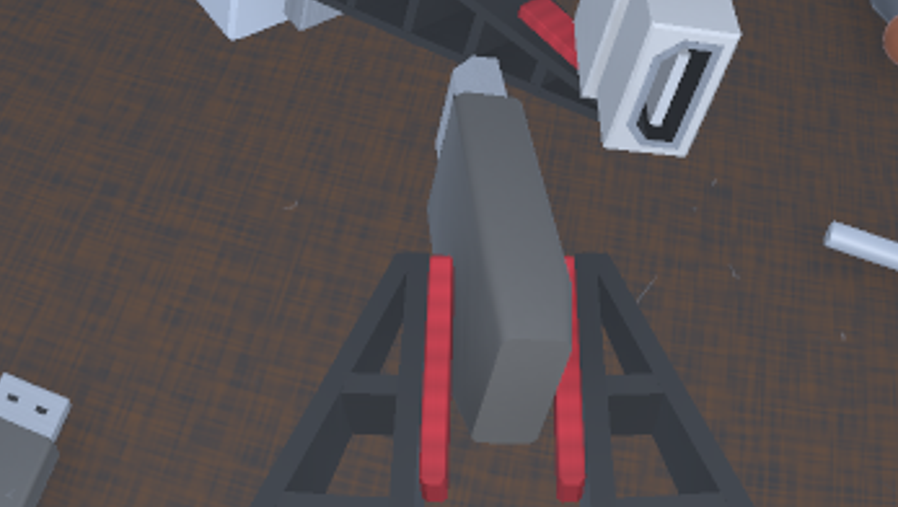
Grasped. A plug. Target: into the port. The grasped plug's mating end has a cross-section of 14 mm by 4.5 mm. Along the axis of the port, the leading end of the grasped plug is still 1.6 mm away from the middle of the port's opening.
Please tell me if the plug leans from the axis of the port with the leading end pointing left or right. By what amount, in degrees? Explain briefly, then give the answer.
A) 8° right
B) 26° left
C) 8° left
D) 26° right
Leading end at (463, 108)
30 mm back along its center line: (500, 294)
If it were straight, that would be at (461, 335)
The difference has a component of 45.5 px right
At about 11.12 px/mm, that's 45.5 / 11.12 = 4.1 mm
Its rear end leans asin(4.1 / 30) = 8° that way, so its leading end points left
Answer: C
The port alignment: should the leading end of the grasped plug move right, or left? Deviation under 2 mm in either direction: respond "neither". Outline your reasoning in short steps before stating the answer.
Leading end at (463, 108), port at (670, 96)
Gap along the axis ≈ 1.6 mm
Pushed straight in, it lands at (463, 98)
Its miss has a component of 206.3 px left
Scale that way ≈ 8.9 px/mm
Offset = 206.3 / 8.9 = 23.2 mm
Answer: Right
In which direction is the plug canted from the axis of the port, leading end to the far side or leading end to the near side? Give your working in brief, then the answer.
Leading end at (463, 108)
30 mm back along its center line: (500, 294)
If it were straight, that would be at (461, 335)
The difference has a component of 32.0 px to the near side
At about 6.19 px/mm, that's 32.0 / 6.19 = 5.2 mm
Its rear end leans asin(5.2 / 30) = 10° that way, so its leading end points to the far side
Answer: Far side
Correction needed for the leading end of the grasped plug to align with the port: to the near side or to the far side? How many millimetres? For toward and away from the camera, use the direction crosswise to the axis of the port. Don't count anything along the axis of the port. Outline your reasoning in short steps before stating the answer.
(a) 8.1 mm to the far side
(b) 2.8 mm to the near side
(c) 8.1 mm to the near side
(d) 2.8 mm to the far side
Leading end at (463, 108), port at (670, 96)
Gap along the axis ≈ 1.6 mm
Pushed straight in, it lands at (463, 98)
Its miss has a component of 17.6 px to the near side
Scale that way ≈ 6.3 px/mm
Offset = 17.6 / 6.3 = 2.8 mm
Answer: d
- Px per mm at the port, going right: 8.8
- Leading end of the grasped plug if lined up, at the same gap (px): (672, 106)
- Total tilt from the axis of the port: 13°
